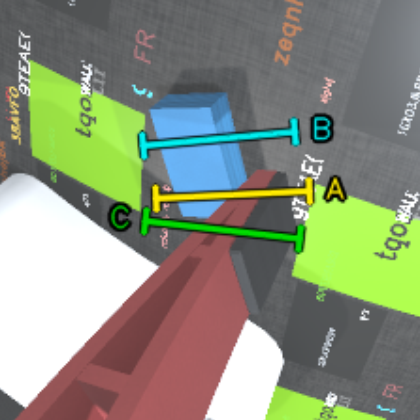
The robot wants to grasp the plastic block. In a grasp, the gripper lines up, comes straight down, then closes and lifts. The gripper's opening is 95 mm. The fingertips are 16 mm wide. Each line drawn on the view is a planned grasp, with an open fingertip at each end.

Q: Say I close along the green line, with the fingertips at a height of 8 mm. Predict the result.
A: The fingers miss it, and close on air.
